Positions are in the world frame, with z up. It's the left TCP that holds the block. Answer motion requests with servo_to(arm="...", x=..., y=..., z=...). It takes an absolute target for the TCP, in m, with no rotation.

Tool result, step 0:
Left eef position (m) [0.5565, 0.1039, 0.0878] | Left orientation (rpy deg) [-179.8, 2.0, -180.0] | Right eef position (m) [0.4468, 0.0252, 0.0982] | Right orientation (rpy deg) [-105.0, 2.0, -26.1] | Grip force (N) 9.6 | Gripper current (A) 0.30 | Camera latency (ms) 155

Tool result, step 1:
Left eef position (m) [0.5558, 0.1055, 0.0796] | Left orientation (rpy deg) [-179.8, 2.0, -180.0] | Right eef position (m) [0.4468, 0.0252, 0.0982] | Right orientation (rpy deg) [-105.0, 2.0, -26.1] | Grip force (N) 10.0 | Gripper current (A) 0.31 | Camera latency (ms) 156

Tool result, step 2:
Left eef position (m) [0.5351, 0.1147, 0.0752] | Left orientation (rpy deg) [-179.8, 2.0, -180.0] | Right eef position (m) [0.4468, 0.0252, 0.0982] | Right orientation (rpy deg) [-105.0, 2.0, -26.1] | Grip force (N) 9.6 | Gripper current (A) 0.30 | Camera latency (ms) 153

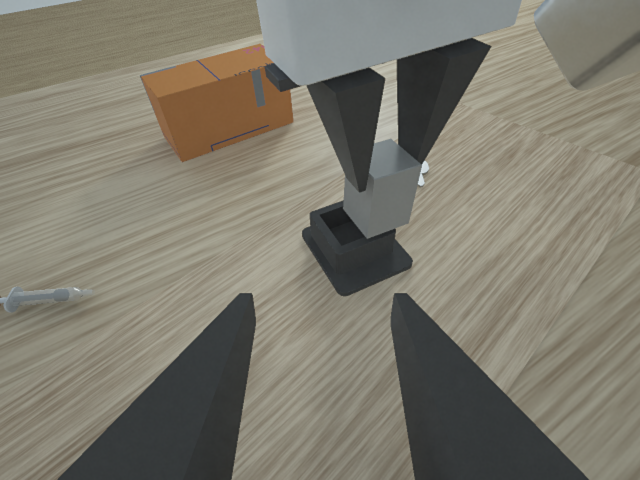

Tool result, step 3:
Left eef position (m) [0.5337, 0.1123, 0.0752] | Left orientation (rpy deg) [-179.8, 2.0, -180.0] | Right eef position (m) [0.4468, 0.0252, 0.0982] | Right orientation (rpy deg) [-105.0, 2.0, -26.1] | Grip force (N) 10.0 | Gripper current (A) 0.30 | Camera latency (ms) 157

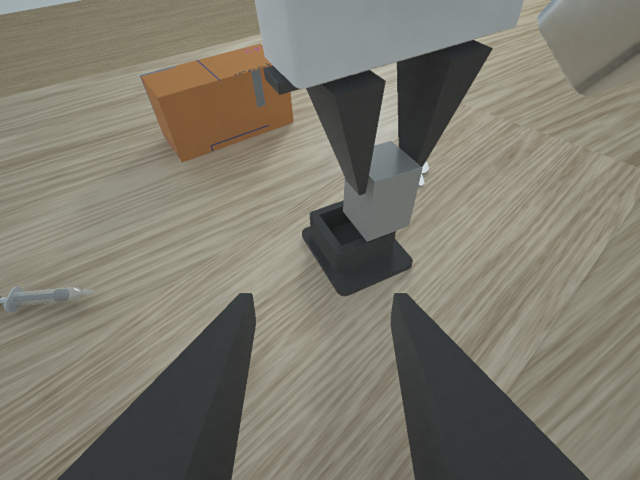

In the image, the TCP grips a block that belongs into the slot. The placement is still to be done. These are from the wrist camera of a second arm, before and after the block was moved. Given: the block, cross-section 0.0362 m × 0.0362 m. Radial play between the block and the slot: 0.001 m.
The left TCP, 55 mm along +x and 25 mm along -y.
servo_to(arm="left", x=0.5887, y=0.0873, z=0.0752)
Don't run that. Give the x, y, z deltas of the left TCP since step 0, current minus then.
[-0.0228, 0.0084, -0.0126]
